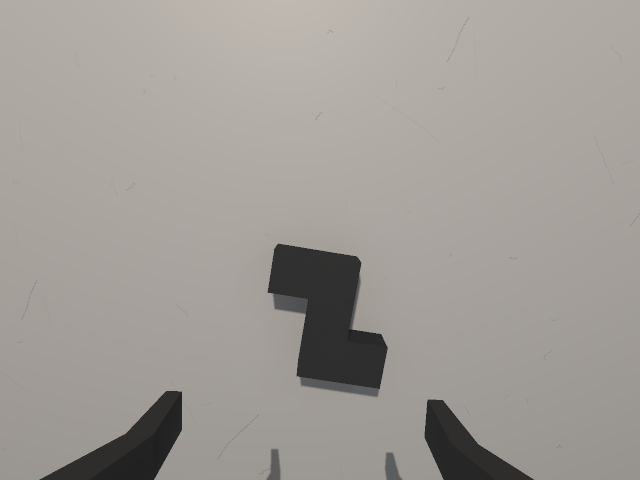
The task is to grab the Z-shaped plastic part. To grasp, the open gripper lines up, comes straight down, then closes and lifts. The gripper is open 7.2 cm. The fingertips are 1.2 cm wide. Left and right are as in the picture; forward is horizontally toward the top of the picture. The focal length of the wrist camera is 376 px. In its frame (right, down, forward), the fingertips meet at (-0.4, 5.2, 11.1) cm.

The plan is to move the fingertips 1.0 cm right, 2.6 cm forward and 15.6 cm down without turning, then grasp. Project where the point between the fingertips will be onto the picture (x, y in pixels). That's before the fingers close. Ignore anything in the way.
(324, 248)

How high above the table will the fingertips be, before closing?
0.3 cm

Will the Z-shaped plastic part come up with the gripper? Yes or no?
No
